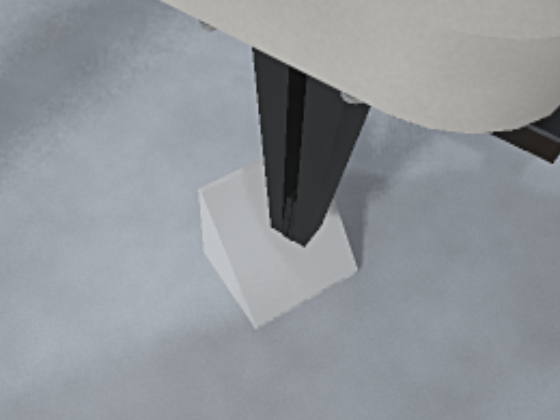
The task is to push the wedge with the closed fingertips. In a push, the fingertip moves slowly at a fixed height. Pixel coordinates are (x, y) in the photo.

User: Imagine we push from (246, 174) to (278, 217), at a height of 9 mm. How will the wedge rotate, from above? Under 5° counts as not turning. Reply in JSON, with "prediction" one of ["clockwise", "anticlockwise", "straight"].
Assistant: {"prediction": "clockwise"}
